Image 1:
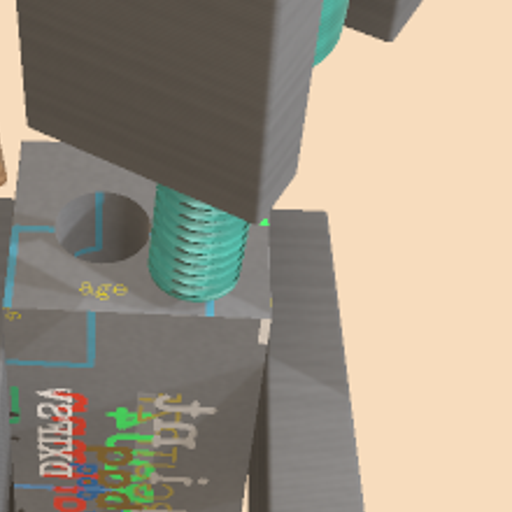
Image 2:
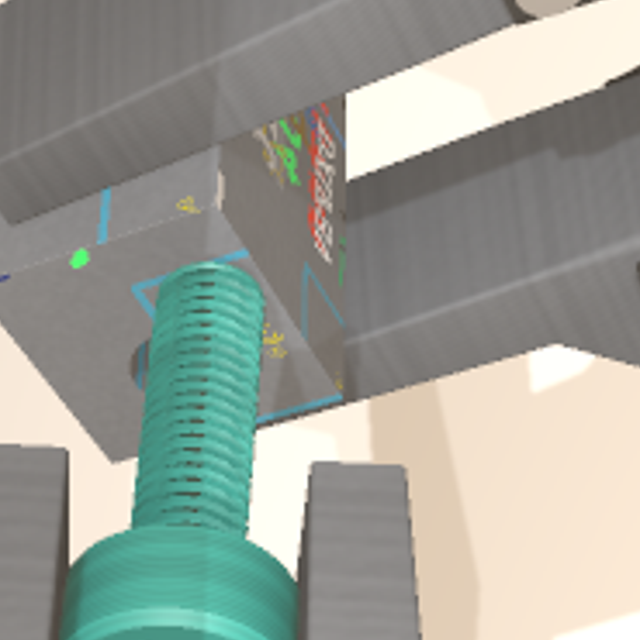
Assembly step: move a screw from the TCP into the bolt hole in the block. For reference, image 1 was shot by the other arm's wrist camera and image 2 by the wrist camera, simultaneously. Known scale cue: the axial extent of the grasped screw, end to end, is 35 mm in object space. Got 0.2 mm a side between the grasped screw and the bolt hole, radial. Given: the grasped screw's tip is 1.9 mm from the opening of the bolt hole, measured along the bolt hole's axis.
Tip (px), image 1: (193, 268)
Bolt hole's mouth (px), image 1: (102, 227)
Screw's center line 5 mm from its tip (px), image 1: (200, 228)
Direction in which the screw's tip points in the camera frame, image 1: [-0.03, 0.63, 0.78]
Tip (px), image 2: (211, 299)
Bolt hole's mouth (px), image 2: (185, 369)
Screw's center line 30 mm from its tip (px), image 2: (179, 631)
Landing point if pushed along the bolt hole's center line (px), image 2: (212, 279)
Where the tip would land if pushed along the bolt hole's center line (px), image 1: (192, 283)
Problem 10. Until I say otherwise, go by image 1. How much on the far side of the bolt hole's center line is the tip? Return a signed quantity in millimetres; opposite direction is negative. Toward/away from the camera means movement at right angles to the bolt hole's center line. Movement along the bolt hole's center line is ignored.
-6
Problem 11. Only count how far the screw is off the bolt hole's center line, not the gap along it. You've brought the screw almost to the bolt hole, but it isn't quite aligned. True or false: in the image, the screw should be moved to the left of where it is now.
True
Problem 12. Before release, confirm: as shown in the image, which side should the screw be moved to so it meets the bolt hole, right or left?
Left
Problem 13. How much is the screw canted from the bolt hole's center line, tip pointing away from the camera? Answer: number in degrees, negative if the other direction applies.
-1
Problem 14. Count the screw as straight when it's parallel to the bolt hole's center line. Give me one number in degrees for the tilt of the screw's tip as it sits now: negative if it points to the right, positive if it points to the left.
+3°
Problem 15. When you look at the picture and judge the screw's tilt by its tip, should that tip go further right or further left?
The tip should go further right.
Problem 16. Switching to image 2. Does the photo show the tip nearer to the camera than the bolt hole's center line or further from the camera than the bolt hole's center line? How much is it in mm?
Nearer, 10 mm
